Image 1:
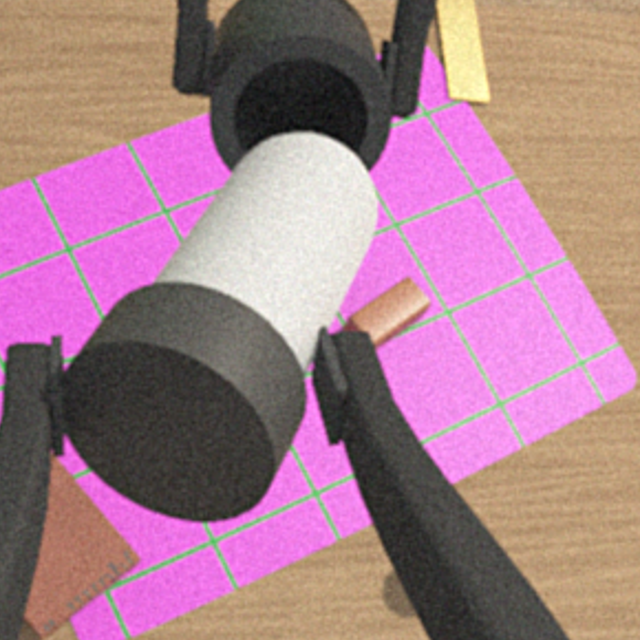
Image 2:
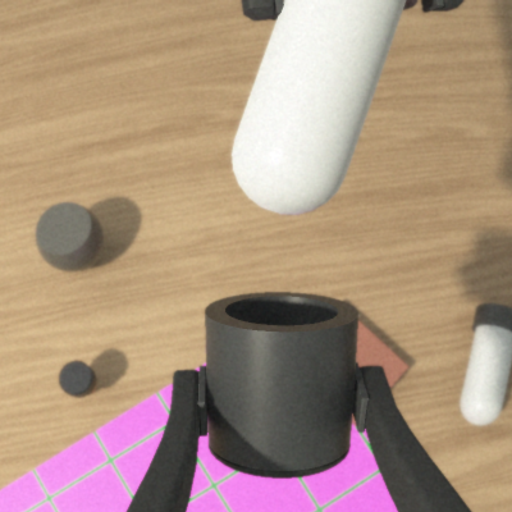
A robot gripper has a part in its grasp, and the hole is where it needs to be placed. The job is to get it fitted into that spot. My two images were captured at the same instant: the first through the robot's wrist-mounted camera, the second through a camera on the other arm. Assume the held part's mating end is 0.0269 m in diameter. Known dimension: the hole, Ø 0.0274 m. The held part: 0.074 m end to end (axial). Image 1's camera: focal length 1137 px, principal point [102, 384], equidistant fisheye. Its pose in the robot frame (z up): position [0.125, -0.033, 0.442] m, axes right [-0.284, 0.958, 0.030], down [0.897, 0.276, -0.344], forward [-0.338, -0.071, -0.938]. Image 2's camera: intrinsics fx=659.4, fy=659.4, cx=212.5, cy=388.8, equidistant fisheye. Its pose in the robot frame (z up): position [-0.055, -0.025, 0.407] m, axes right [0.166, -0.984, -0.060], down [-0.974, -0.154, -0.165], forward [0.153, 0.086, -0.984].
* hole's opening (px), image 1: [300, 121]
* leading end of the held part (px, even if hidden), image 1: [321, 174]
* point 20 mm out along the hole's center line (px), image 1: [306, 166]
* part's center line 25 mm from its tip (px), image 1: [279, 245]
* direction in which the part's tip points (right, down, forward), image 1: [0.43, -0.61, 0.66]
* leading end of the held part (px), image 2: [271, 210]
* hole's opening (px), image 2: [281, 309]
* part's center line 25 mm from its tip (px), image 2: [306, 111]
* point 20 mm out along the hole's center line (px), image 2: [282, 227]
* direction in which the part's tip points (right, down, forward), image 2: [-0.32, 0.91, 0.27]
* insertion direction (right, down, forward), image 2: [0.02, 0.93, 0.37]
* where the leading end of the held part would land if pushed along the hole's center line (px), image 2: [271, 310]
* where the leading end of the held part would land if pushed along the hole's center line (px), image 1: [314, 119]
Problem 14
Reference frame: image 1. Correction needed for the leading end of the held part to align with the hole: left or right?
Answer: left
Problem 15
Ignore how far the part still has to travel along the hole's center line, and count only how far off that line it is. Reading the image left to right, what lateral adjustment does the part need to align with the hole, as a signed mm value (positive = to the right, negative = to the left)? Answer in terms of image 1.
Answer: -3 mm
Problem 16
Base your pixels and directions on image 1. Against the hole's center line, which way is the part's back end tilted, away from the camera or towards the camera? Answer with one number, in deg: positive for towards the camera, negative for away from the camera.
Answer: 0
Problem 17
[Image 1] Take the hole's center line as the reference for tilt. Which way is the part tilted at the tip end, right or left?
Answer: Right
